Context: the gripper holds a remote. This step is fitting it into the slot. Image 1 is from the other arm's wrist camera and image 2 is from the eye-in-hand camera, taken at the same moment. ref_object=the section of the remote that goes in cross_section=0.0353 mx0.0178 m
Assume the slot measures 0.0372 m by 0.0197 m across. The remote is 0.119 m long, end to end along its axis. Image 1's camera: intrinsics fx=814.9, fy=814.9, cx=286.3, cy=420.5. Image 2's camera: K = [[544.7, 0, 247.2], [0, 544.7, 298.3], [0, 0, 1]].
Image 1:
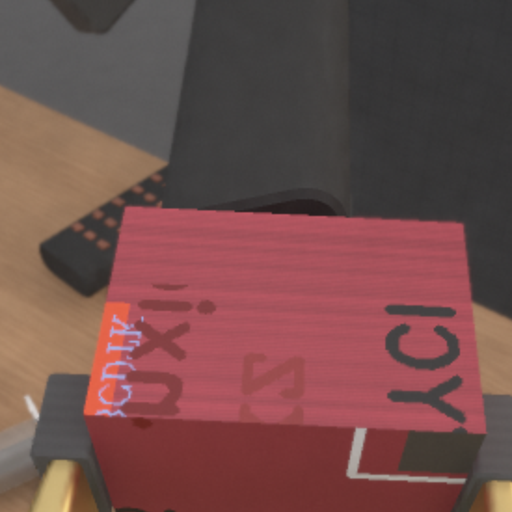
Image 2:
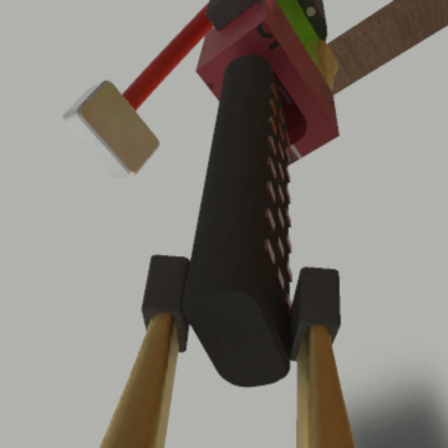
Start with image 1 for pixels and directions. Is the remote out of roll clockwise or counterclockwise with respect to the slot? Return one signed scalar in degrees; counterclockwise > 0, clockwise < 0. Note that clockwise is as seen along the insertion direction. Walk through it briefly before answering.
Across its leading end, its midline runs from [168, 257] to [340, 225]
Matched to the slot, that would run from [161, 237] to [342, 246]
So it's rolled about 18° clockwise
Answer: -18
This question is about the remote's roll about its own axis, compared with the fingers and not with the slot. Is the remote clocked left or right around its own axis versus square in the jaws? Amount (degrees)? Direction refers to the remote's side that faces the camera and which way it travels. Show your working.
Across its leading end, its midline runs from [168, 257] to [340, 225]
Square in the fingers, that would run from [186, 277] to [326, 201]
So it's rolled about 22° right
Answer: 22° right
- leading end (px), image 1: [252, 241]
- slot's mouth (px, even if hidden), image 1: [296, 277]
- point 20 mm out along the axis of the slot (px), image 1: [299, 197]
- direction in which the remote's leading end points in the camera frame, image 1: [-0.04, 0.84, -0.54]
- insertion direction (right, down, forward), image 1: [-0.04, 0.84, -0.54]
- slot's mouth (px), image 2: [269, 108]
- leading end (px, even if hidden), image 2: [256, 101]
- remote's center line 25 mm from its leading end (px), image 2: [254, 133]
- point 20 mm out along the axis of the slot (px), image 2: [268, 133]
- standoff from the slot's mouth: 8.2 mm
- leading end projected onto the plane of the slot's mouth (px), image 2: [257, 91]
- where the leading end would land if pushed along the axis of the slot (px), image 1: [249, 275]
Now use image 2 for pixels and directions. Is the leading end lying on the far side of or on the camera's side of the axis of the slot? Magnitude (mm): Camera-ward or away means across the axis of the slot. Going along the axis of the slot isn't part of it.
6.6 mm to the camera's side
